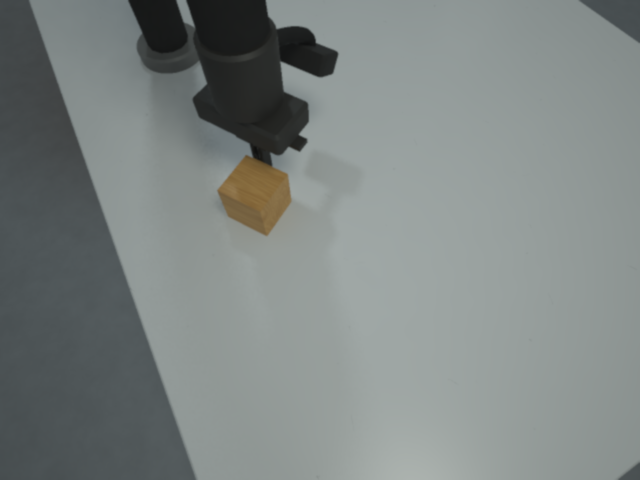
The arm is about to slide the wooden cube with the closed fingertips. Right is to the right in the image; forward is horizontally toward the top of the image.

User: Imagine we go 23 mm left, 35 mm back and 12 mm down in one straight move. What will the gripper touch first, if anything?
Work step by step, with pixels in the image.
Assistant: Path of the gripper's tip: (264, 167) to (244, 198)
Height above the table: 11 mm to -1 mm
After 10 mm, a finger hits the wooden cube at (258, 160).
Answer: The wooden cube
